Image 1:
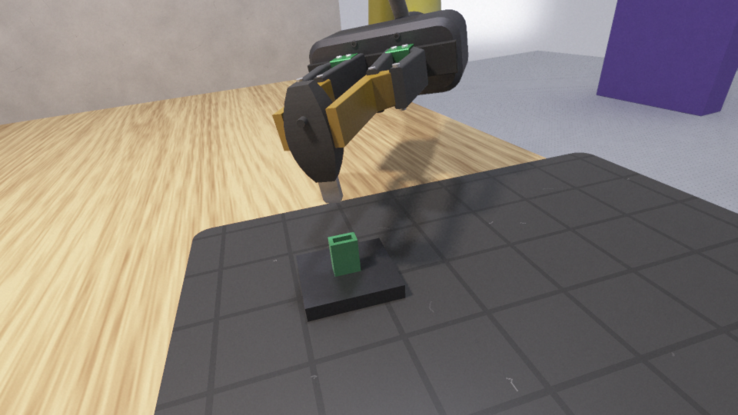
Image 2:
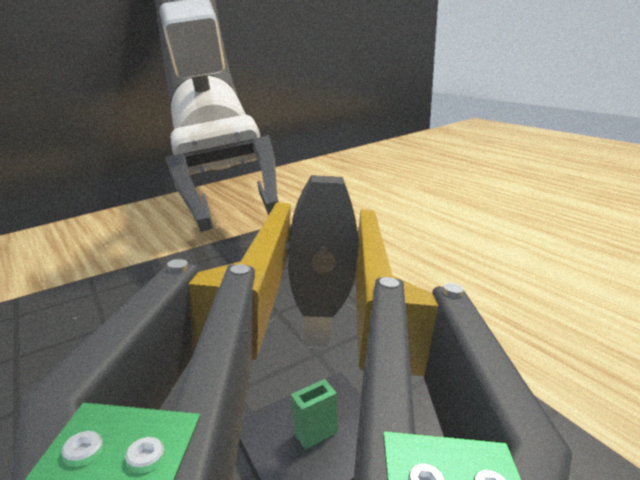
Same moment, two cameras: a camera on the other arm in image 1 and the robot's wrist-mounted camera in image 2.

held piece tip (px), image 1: [334, 201]
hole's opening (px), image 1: [342, 238]
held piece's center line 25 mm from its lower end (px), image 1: [323, 162]
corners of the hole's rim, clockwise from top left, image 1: [332, 238], [351, 234], [352, 238], [333, 242]
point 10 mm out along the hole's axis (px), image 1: [340, 225]
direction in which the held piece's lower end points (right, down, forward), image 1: [0.21, 0.84, 0.50]
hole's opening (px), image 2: [313, 393]
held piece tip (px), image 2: [315, 343]
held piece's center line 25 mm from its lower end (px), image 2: [319, 289]
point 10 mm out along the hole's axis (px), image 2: [312, 375]
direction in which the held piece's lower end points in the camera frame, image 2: [-0.07, 0.92, 0.39]
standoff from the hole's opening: 26.4 mm
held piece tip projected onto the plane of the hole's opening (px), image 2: [318, 392]
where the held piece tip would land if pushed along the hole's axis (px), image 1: [339, 239]
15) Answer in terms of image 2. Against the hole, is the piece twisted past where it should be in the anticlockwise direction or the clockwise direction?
clockwise
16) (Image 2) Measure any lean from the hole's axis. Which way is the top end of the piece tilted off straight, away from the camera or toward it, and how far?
Away from the camera, 3 degrees
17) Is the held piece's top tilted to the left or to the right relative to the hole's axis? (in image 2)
right
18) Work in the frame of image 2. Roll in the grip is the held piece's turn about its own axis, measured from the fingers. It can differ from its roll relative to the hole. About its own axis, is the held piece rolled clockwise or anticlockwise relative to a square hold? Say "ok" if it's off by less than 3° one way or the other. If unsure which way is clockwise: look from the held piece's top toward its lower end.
anticlockwise
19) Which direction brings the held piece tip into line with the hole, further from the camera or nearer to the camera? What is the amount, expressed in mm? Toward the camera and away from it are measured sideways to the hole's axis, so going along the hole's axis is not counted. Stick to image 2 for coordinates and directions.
0.5 mm nearer
